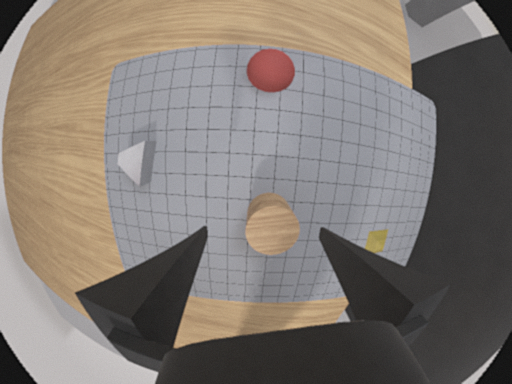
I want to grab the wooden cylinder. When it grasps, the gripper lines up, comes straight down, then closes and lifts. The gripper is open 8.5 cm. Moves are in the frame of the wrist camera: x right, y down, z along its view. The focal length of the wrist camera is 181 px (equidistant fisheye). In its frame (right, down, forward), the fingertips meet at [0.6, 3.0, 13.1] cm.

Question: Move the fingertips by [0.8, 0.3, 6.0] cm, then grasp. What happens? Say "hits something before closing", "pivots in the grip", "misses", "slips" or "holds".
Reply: holds

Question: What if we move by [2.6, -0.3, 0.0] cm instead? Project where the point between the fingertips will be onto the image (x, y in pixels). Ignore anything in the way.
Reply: [299, 228]

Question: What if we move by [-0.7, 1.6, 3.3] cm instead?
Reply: [255, 242]
